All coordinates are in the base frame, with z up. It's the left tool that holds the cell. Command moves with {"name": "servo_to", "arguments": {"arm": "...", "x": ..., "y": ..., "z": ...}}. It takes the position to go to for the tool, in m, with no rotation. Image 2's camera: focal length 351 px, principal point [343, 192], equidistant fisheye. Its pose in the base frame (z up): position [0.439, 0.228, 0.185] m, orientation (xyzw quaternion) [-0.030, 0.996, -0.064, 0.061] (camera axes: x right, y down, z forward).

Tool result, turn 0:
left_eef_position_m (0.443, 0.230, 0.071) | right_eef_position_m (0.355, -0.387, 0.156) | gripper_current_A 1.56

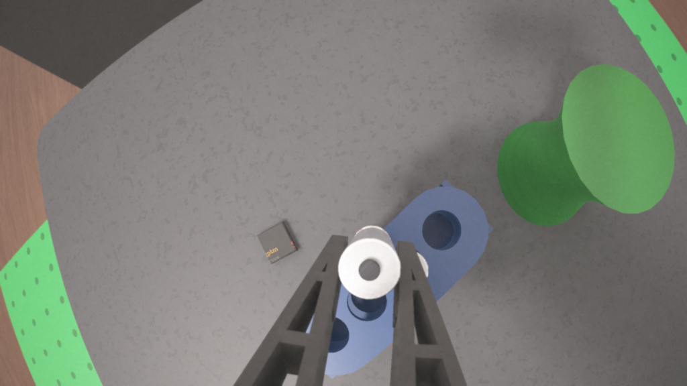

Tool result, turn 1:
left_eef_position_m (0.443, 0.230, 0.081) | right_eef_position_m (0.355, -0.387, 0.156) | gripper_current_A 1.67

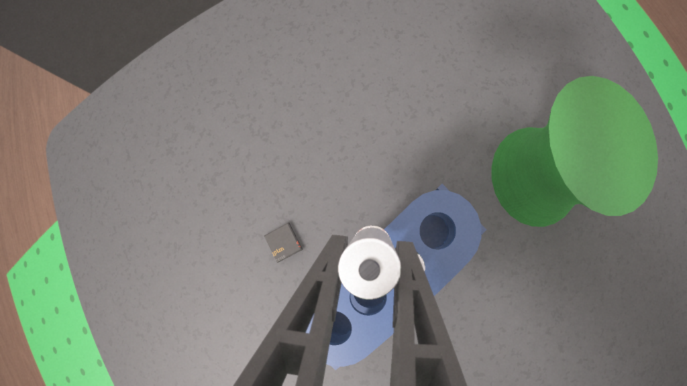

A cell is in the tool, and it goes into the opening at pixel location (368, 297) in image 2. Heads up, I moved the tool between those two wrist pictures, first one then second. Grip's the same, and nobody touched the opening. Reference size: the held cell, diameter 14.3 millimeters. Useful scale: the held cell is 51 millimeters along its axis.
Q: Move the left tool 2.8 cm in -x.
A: {"name": "servo_to", "arguments": {"arm": "left", "x": 0.415, "y": 0.230, "z": 0.081}}
